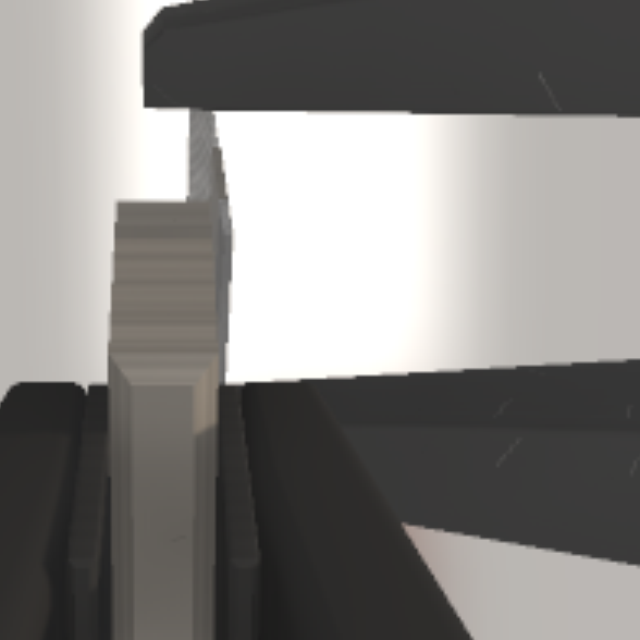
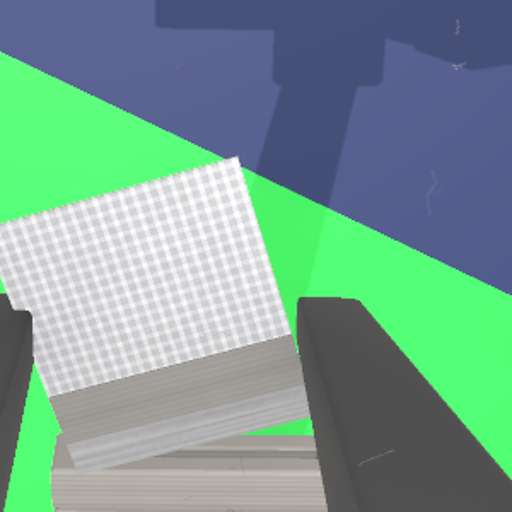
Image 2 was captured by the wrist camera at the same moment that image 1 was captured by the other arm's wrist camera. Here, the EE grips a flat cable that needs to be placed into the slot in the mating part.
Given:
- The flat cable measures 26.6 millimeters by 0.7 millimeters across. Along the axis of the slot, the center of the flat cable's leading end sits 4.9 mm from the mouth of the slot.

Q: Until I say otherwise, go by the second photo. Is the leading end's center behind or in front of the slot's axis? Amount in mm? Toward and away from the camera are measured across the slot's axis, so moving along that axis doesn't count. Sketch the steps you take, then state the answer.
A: The second photo: leading end at (196, 443), slot at (196, 451)
The first photo: leading end at (222, 361), slot at (163, 395)
Let g be the gap along the axis, d the offset away from the second photo's camera, and s the offset to the right in the second photo
s ≈ -0.1 mm
In the second photo it looks 0.8 mm out along the axis: 0.77 g + 0.64 d = 0.8
In the first photo it looks 4.6 mm across the axis (right is positive): -1.0 d + 0.03 s = 4.6
Solving: g = 4.9 mm, d = -4.6 mm
Answer: in front, 4.6 mm
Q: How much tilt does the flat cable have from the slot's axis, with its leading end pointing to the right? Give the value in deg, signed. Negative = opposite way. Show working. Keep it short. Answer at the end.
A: Leading end at (196, 443)
30 mm back along its center line: (108, 194)
If it were straight, that would be at (198, 190)
The difference has a component of 91.5 px to the left
At about 10.26 px/mm, that's 91.5 / 10.26 = 8.9 mm
Its rear end leans asin(8.9 / 30) = 17° that way, so its leading end points to the right
Answer: 17
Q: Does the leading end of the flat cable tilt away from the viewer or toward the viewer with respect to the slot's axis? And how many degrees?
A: toward, 4°
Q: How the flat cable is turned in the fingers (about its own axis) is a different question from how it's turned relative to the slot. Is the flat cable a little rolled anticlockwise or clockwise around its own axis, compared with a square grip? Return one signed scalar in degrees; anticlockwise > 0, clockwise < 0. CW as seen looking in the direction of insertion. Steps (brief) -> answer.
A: Across its leading end, its midline runs from (82, 472) to (312, 414)
Square in the fingers, that would run from (82, 472) to (312, 413)
So it's rolled about 1° clockwise
Answer: -1
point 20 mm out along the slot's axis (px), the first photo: (163, 277)
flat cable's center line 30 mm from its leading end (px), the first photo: (191, 118)
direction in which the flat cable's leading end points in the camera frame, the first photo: [0.07, 0.75, -0.66]
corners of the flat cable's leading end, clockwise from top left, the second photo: (82, 469), (312, 412), (313, 416), (82, 474)
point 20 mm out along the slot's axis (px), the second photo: (198, 299)
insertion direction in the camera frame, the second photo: [0.01, 0.93, 0.37]
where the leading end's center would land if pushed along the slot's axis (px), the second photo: (195, 480)
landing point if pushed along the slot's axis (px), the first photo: (224, 393)
